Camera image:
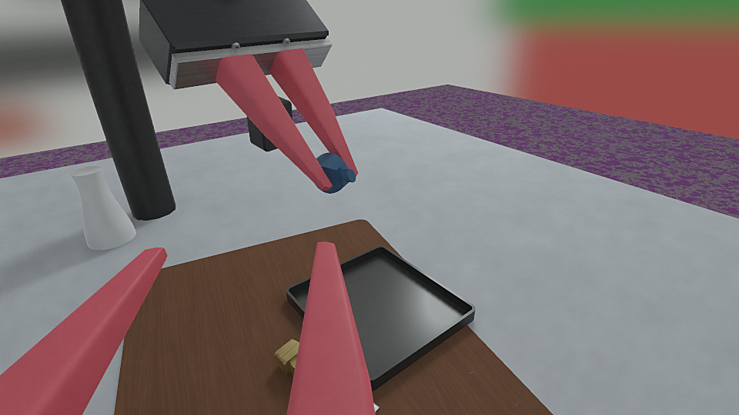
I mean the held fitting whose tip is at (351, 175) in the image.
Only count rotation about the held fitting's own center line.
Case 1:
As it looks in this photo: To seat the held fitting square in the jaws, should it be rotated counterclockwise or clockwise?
clockwise
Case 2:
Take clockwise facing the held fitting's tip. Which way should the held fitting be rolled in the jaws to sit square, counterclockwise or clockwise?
clockwise
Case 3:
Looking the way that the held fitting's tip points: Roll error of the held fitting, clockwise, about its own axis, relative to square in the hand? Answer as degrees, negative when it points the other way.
17
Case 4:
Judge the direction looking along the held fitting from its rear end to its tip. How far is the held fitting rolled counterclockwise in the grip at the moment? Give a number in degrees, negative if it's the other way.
-17
